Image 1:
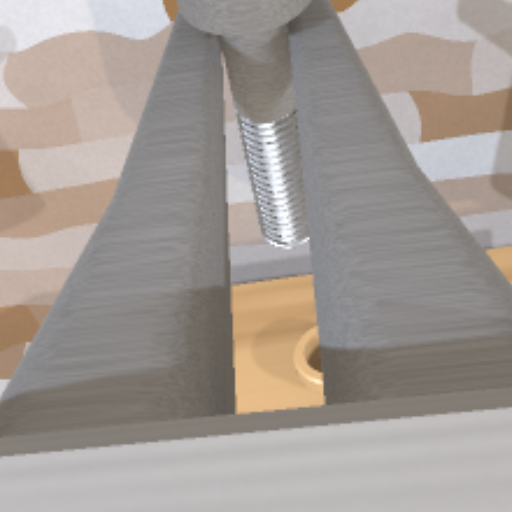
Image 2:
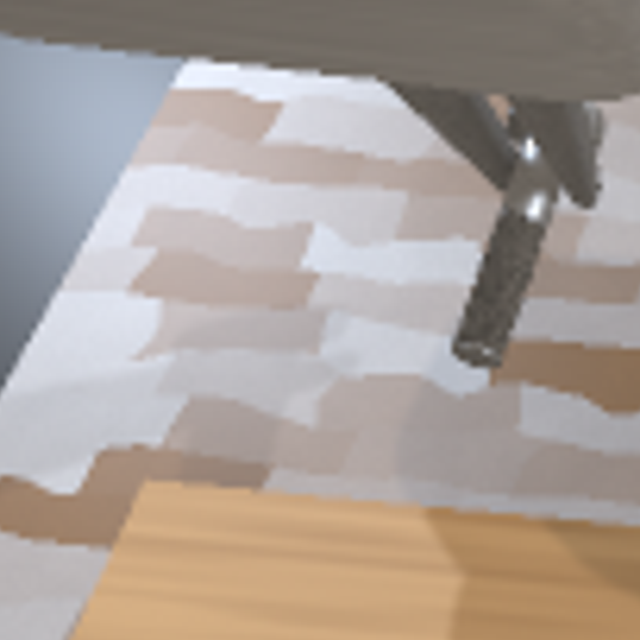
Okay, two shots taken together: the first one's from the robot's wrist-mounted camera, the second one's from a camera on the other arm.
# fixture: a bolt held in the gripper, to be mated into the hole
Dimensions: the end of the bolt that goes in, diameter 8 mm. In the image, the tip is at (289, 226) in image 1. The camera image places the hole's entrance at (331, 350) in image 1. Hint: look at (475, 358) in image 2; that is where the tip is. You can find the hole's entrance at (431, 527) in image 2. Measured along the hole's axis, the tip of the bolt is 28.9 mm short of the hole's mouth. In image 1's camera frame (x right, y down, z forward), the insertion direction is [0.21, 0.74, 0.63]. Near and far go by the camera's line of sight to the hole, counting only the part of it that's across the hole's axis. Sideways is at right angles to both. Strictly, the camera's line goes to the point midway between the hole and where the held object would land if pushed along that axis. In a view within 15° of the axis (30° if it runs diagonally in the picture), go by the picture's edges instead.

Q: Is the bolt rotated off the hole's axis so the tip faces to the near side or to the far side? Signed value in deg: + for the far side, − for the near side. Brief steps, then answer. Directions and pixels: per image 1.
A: If it were straight, the bolt would be seen about 46° from end-on
It's seen about 39° from end-on
Its back end leans 46 - 39 = 7° to the near side, so its tip points to the far side
So: 7

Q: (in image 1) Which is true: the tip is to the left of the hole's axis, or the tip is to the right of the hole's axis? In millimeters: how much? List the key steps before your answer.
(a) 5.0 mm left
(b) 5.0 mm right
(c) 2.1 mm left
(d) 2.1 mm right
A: Tip at (289, 226), hole at (331, 350)
Gap along the axis ≈ 28.9 mm
Pushed straight in, it lands at (319, 359)
Its miss has a component of 13.4 px left
Scale that way ≈ 6.51 px/mm
Offset = 13.4 / 6.51 = 2.1 mm
So: c

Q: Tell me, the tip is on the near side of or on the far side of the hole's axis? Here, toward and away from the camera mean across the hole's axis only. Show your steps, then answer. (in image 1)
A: Image 1: tip at (289, 226), hole at (331, 350)
Image 2: tip at (475, 358), hole at (431, 527)
Let g be the gap along the axis, d the offset away from image 1's camera, and s the offset to the right in image 1
s ≈ -2.1 mm
In image 1 it looks 17.3 mm out along the axis: 0.63 g + 0.78 d + 0.01 s = 17.3
In image 2 it looks 26.6 mm out along the axis: 0.92 g - 0.36 d + 0.15 s = 26.6
Solving: g = 28.8 mm, d = -1.1 mm
So: near side

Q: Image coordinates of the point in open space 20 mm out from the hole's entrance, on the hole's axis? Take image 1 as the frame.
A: (312, 262)

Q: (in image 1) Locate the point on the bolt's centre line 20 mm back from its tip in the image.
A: (270, 124)

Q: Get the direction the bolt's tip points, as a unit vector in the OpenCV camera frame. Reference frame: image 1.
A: [0.16, 0.67, 0.72]

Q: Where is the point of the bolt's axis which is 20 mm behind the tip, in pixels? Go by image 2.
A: (514, 247)

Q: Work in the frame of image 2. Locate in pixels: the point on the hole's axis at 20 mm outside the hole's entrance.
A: (473, 412)

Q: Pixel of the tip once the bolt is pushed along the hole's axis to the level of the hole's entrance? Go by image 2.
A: (415, 522)

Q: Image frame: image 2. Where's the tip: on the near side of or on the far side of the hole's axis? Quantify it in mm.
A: near side, 0.2 mm

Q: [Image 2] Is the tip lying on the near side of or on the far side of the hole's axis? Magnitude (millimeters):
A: near side, 0.2 mm
